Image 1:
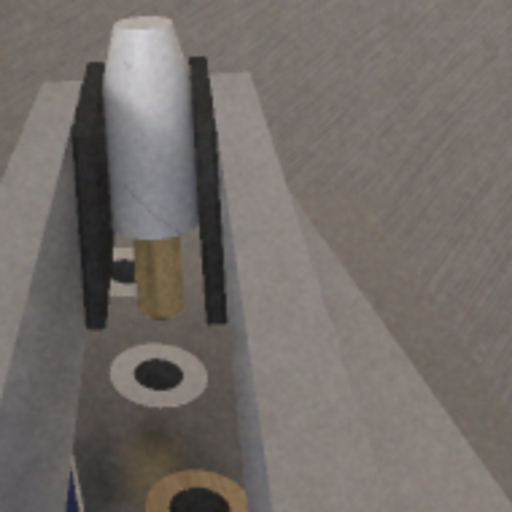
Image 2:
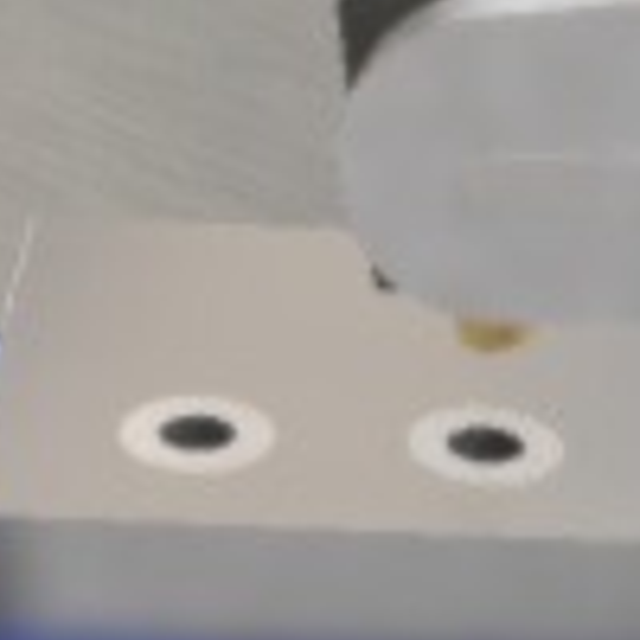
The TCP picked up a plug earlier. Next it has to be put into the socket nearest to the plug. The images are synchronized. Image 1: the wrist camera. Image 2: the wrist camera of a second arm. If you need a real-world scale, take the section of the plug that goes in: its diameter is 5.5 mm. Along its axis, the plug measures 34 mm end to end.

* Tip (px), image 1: (161, 313)
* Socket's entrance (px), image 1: (158, 374)
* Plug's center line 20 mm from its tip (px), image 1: (150, 146)
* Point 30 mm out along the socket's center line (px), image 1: (168, 146)
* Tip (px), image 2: (495, 341)
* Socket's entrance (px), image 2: (485, 445)
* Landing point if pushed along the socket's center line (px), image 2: (484, 444)
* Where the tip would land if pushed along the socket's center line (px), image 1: (158, 374)
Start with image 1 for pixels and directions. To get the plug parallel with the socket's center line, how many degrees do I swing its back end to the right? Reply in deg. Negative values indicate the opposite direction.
6
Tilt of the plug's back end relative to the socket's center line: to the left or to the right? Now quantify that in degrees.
6° left
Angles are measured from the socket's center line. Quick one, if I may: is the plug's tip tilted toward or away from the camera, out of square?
Toward
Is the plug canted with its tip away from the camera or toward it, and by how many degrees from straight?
Tip toward the camera, 10°
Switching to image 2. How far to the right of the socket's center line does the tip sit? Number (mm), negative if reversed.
0
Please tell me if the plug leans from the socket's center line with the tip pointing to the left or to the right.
Right
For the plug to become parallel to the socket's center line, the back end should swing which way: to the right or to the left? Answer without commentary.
Right
